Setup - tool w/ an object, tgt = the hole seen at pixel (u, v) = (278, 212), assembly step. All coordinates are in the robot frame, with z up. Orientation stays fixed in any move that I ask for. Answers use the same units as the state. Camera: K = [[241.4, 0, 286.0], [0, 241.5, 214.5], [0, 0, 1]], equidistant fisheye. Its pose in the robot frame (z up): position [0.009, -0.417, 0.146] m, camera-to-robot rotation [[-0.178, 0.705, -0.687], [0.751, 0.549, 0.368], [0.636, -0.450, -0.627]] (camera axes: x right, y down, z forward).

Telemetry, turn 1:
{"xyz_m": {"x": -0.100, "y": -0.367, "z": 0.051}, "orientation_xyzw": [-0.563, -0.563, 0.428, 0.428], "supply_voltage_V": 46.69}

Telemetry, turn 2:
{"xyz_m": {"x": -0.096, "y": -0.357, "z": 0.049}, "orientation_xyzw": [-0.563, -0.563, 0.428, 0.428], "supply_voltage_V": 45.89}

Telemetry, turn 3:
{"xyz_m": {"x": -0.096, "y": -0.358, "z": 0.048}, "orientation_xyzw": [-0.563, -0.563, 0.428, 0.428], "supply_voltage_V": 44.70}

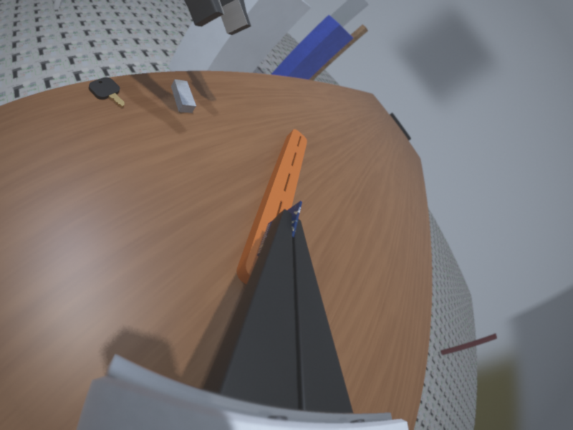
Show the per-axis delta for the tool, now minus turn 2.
{"x": 0.000, "y": -0.001, "z": -0.001}
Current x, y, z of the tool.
{"x": -0.096, "y": -0.358, "z": 0.048}
